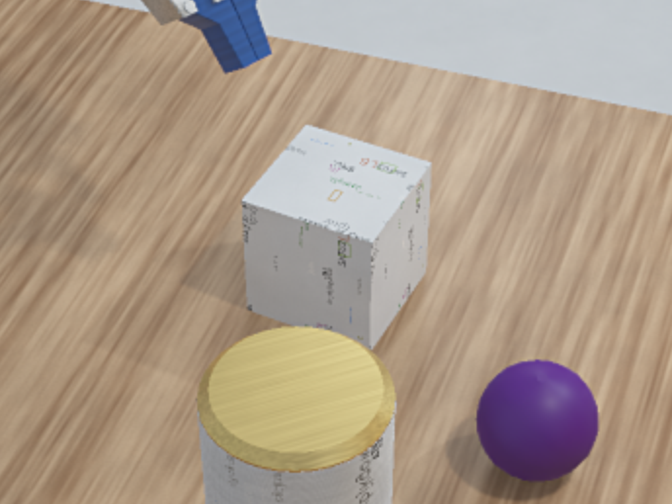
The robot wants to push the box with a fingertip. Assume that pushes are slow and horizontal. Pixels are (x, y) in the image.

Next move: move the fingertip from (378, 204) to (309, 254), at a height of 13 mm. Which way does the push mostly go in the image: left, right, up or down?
left

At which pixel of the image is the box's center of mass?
(337, 237)

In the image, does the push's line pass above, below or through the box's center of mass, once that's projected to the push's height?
Above it

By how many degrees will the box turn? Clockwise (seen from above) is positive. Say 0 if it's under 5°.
-48
